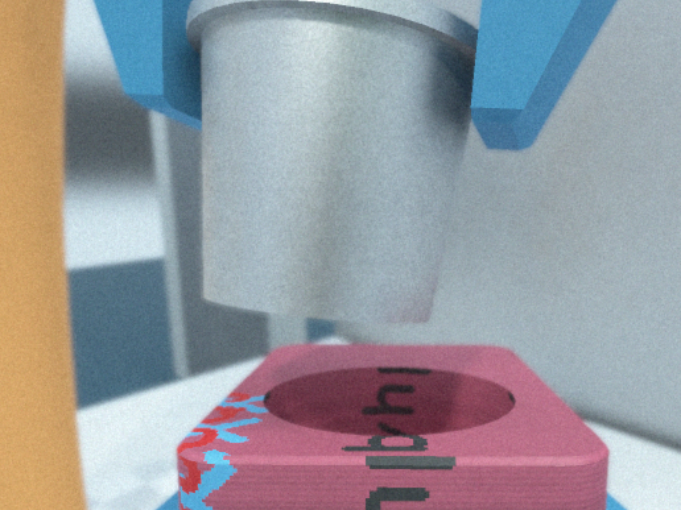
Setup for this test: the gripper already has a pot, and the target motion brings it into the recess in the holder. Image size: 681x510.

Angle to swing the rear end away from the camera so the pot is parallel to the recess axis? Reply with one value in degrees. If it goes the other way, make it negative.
-3

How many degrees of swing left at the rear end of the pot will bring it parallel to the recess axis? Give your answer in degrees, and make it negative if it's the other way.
6

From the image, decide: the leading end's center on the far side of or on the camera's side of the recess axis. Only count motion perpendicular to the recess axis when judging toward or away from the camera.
camera's side

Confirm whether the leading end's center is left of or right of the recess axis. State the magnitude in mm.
8.6 mm left

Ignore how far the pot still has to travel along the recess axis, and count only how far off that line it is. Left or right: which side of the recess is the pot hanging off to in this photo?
left

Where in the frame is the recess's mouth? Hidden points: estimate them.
x=389, y=394

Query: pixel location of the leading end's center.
x=319, y=307

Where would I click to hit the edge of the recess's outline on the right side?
x=511, y=392

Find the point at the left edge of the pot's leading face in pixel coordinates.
x=206, y=295

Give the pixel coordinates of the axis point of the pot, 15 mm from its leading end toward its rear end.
x=332, y=179

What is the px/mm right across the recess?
7.8

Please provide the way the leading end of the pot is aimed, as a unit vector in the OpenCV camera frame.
[-0.11, 0.99, 0.10]

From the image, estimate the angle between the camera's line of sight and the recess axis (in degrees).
75

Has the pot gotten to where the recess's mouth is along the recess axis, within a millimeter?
no

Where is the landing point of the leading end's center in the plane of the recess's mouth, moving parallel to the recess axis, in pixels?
x=320, y=402
